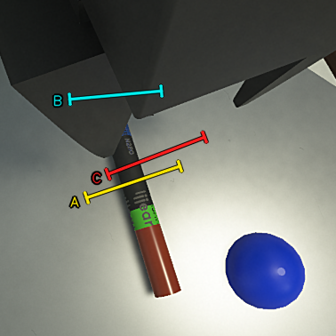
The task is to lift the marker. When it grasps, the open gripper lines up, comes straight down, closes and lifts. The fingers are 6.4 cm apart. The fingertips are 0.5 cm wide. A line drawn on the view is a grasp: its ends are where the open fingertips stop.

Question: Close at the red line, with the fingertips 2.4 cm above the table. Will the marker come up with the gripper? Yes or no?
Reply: No
